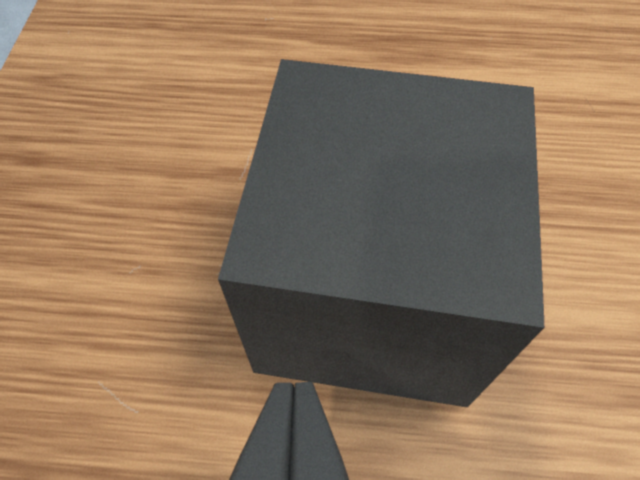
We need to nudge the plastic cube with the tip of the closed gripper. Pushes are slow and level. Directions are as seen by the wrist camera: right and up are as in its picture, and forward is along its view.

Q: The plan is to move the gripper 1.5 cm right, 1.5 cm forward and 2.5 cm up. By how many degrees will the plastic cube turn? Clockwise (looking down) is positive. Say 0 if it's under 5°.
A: 0

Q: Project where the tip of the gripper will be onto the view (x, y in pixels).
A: (369, 273)
